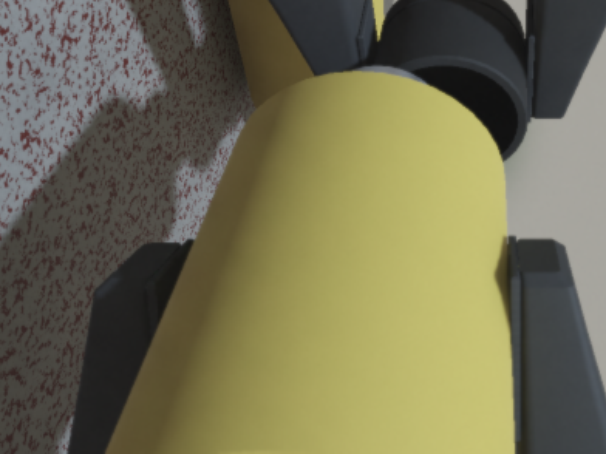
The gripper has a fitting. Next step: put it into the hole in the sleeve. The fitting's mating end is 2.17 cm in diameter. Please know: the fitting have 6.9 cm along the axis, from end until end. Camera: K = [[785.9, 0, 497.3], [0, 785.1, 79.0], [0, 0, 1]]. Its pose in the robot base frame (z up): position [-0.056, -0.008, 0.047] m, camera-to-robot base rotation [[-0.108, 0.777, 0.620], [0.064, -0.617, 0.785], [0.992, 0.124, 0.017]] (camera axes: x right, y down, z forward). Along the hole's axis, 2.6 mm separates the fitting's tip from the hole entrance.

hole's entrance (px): (446, 122)
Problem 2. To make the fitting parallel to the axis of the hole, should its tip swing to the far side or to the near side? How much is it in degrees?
near side, 5°
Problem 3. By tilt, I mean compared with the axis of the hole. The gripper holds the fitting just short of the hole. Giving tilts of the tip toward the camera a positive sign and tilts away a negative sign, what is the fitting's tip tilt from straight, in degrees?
-5°
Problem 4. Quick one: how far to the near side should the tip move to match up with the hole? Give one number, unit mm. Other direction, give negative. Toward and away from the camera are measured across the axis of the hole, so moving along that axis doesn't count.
-1.5
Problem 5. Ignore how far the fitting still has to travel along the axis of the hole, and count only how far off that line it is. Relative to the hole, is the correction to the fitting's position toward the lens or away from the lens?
Away from the lens
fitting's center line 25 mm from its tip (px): (362, 226)
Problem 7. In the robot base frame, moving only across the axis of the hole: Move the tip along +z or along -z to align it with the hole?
+z
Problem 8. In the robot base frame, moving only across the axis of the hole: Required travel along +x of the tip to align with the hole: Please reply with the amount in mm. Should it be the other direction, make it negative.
2.0
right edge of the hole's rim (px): (517, 130)
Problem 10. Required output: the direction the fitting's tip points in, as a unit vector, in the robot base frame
[0.08, 0.99, -0.07]
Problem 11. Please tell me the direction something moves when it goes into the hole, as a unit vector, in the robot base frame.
[0.00, 1.00, -0.06]
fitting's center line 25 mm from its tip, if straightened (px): (361, 236)
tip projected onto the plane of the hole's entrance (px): (383, 107)
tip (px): (381, 118)
